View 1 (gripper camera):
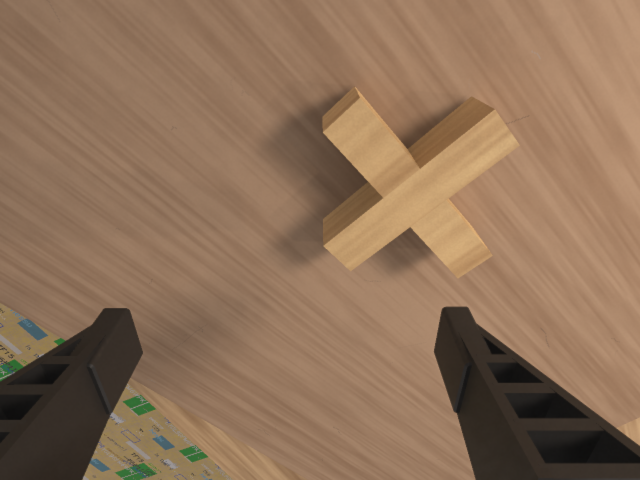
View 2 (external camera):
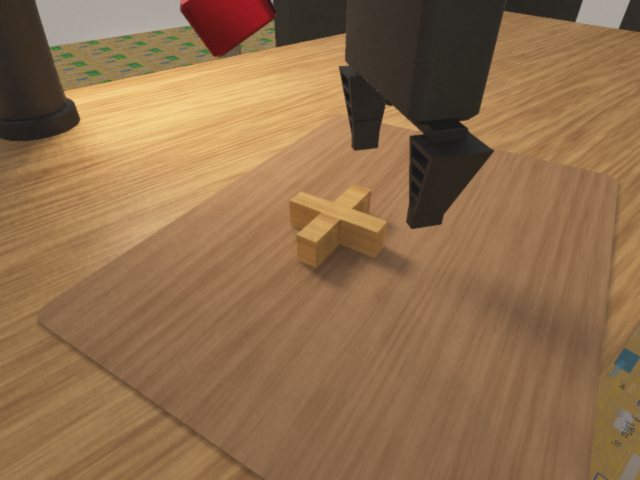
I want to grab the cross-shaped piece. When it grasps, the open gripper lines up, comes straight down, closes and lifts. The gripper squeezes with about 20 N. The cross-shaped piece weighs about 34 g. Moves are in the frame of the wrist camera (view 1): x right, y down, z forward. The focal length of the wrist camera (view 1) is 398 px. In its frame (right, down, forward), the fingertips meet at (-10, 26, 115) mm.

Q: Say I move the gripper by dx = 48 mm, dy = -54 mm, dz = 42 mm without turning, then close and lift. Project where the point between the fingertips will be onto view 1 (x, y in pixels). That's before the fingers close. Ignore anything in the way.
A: (416, 171)

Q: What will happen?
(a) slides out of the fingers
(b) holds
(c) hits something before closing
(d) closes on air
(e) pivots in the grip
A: b

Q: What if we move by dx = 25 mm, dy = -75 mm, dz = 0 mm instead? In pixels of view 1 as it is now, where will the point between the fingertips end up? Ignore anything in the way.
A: (371, 72)

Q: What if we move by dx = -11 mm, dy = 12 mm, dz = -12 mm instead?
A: (240, 386)

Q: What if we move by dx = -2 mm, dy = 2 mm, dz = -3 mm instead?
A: (278, 338)

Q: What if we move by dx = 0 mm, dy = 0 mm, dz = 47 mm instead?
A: (296, 304)
